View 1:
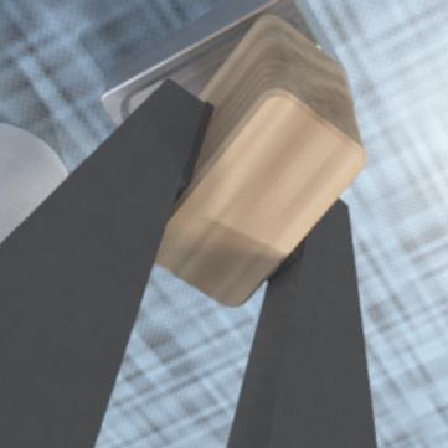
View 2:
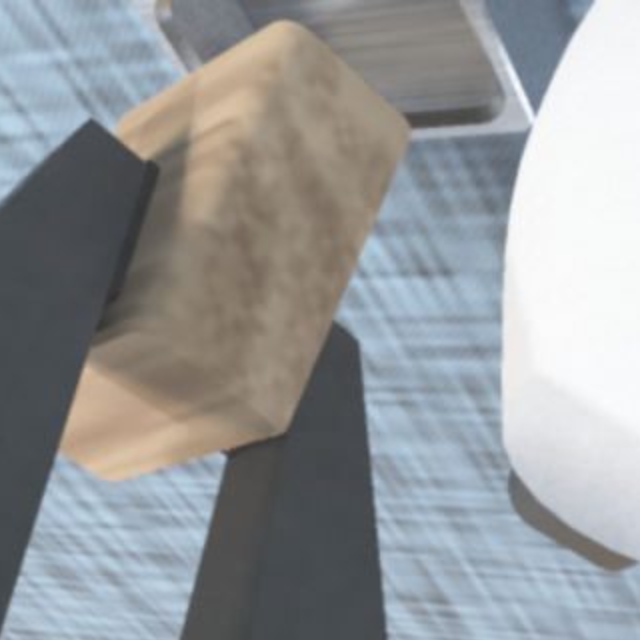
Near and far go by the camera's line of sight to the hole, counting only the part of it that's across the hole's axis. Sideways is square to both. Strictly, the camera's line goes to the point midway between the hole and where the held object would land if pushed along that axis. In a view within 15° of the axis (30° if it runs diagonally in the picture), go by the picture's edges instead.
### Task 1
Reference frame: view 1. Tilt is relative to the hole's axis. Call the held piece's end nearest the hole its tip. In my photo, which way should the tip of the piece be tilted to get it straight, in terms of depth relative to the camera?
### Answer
Toward the camera

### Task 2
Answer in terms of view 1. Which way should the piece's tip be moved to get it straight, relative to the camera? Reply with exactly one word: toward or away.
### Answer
toward

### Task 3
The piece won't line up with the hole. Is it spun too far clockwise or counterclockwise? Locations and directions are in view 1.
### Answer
It's spun 22° too far counterclockwise.

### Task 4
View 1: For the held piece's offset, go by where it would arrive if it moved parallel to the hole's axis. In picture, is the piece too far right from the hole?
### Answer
Yes

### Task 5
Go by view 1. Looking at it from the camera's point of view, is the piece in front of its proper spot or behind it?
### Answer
front
